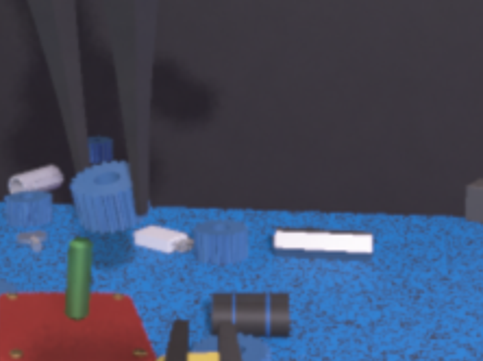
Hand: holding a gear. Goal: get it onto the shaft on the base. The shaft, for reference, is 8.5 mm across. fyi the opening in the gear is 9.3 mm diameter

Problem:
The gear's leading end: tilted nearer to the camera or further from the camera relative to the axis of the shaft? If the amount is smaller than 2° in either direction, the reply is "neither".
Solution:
Further

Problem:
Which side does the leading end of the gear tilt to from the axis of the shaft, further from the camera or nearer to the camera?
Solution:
Further

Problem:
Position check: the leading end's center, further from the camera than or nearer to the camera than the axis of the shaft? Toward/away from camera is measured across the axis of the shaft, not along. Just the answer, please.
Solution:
Further

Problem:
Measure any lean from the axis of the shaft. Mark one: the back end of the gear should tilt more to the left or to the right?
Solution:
right

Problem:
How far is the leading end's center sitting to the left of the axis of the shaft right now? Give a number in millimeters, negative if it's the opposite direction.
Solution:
-11.2

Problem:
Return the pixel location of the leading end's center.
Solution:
(114, 213)

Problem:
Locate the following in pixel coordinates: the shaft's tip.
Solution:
(81, 239)

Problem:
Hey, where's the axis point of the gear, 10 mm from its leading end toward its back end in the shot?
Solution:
(109, 189)

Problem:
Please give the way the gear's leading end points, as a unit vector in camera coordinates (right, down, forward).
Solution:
[0.17, 0.88, 0.44]

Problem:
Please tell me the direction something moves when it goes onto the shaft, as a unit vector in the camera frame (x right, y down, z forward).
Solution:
[-0.07, 0.98, 0.20]

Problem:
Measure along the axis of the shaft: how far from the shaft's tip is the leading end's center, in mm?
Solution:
7.0 mm

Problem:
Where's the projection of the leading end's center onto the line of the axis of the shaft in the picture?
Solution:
(82, 220)

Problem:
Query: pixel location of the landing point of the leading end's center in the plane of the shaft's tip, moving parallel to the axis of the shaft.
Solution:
(113, 232)
